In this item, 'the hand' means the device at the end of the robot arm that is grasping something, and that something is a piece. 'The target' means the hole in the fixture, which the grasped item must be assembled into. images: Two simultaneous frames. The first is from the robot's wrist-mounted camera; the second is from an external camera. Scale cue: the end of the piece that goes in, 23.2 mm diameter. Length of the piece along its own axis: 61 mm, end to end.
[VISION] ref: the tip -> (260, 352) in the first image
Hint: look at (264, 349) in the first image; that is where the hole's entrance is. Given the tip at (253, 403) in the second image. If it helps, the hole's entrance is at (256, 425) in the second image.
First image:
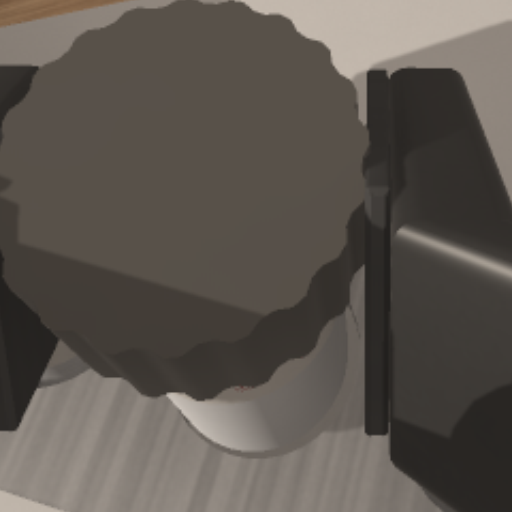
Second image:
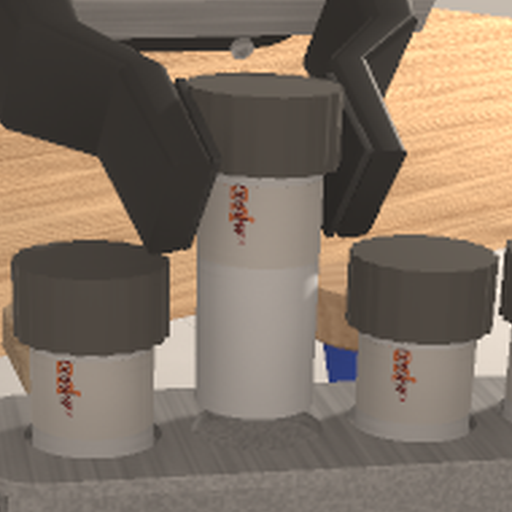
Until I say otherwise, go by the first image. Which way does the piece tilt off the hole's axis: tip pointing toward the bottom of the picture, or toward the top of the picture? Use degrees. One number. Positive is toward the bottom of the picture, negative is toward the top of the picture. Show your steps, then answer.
Tip at (260, 352)
50 mm back along its center line: (202, 209)
If it were straight, that would be at (203, 208)
The difference has a component of 0.2 px toward the bottom of the picture
At about 11.34 px/mm, that's 0.2 / 11.34 = 0.0 mm
Its upper end leans asin(0.0 / 50) = 0° that way
Answer: 0
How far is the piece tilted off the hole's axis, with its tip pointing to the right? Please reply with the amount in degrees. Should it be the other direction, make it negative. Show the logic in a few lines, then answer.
Tip at (260, 352)
50 mm back along its center line: (202, 209)
If it were straight, that would be at (203, 208)
The difference has a component of 1.0 px to the left
At about 11.61 px/mm, that's 1.0 / 11.61 = 0.1 mm
Its upper end leans asin(0.1 / 50) = 0° that way
Answer: 0
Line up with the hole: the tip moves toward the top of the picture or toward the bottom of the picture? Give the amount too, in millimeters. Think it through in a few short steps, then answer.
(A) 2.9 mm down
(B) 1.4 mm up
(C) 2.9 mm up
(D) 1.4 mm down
Tip at (260, 352), hole at (264, 349)
Gap along the axis ≈ 4.2 mm
Pushed straight in, it lands at (263, 360)
Its miss has a component of 11.3 px toward the bottom of the picture
Scale that way ≈ 7.9 px/mm
Offset = 11.3 / 7.9 = 1.4 mm
Answer: B
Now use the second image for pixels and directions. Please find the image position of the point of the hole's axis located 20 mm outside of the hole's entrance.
(259, 327)
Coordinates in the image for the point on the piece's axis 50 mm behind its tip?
(261, 146)
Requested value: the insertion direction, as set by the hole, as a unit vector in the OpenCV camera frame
[-0.04, 0.91, 0.41]
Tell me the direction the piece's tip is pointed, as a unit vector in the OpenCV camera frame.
[-0.04, 0.91, 0.41]
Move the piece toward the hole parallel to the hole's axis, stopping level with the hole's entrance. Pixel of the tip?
(252, 423)
